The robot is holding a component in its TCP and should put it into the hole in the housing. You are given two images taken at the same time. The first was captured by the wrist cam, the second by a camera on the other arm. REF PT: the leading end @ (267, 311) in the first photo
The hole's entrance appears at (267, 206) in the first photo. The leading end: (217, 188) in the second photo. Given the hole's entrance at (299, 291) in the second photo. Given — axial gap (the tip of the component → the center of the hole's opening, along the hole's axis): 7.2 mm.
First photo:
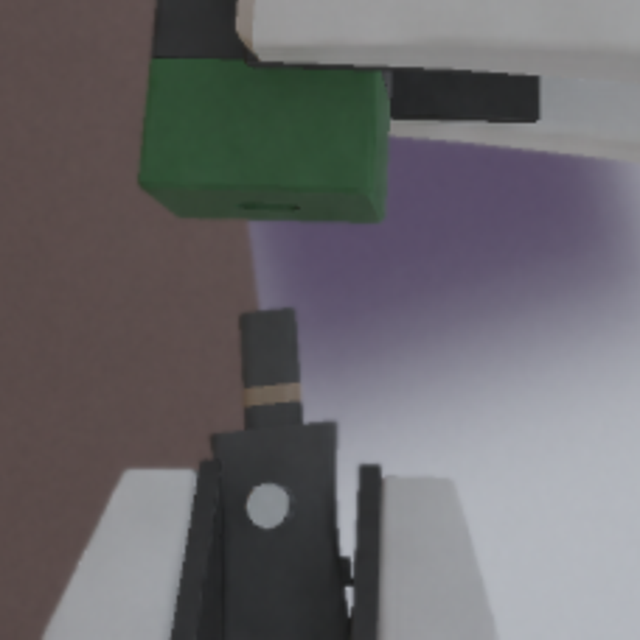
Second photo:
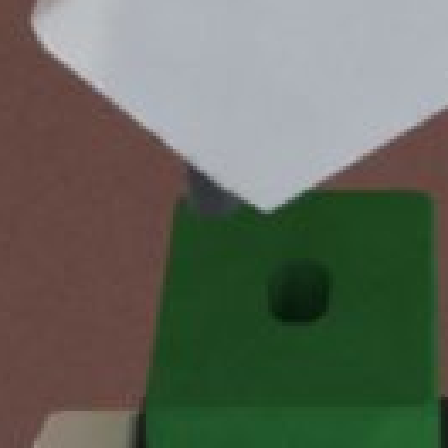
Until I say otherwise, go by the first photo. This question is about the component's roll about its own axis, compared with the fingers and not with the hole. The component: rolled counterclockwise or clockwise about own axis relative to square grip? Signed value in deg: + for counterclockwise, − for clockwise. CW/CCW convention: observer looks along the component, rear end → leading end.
+2
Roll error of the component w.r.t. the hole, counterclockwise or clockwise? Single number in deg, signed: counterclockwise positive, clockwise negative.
-2
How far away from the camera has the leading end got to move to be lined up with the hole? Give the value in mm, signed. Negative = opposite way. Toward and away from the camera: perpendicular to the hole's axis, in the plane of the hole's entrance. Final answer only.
-4.3
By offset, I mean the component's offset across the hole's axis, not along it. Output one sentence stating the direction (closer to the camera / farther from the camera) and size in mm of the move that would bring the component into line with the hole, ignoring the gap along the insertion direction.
Move it 4.3 mm closer to the camera.
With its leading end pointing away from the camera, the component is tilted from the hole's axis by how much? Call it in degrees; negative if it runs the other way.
+2
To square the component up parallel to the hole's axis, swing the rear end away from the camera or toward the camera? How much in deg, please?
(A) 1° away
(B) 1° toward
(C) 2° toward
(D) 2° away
D
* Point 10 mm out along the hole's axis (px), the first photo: (257, 345)
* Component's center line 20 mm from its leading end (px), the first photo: (284, 601)
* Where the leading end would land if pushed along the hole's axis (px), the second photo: (221, 290)
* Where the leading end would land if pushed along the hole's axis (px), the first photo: (274, 215)
